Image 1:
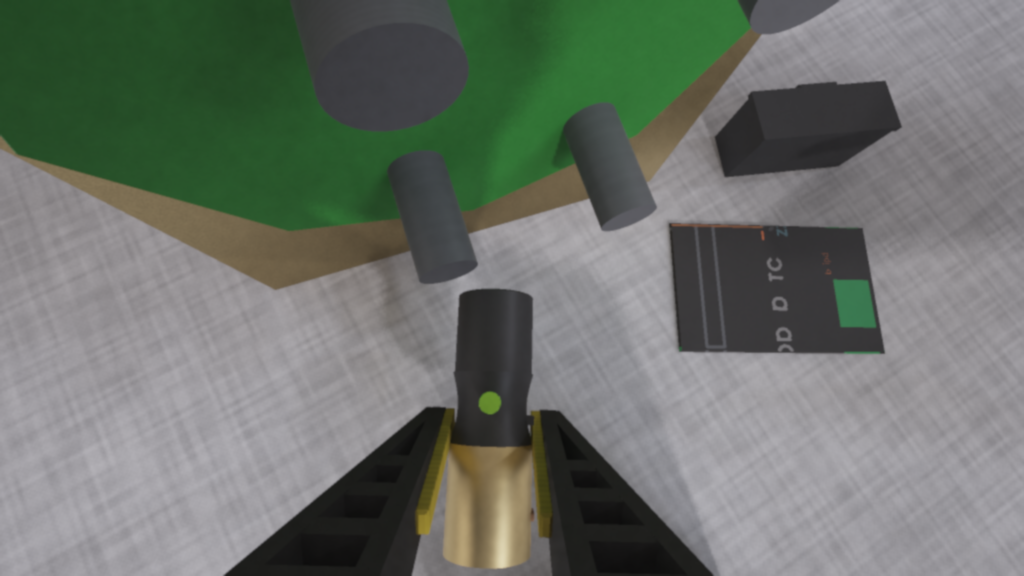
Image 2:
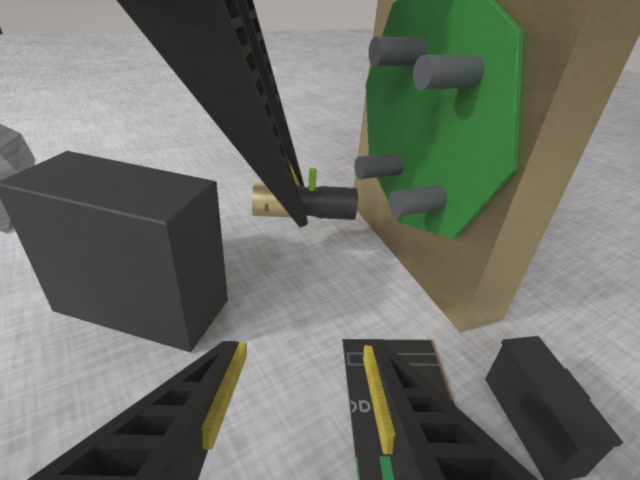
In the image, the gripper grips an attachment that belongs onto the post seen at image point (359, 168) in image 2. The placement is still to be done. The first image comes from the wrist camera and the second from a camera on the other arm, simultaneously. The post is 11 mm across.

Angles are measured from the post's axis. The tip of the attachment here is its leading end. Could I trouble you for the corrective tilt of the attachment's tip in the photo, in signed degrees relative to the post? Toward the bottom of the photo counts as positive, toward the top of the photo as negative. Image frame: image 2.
-10°

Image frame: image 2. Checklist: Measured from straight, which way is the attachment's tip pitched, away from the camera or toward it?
The tip is pitched 17° toward the camera.

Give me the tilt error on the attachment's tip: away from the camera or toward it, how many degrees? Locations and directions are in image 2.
Toward the camera, 17°

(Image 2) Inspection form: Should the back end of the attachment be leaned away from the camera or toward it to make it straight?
The back end should be leaned 17° toward the camera.

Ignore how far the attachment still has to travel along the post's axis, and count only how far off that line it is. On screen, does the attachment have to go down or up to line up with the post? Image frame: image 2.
Up

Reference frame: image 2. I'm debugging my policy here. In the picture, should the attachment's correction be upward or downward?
Upward

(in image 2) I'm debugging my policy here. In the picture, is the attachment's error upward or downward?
Downward
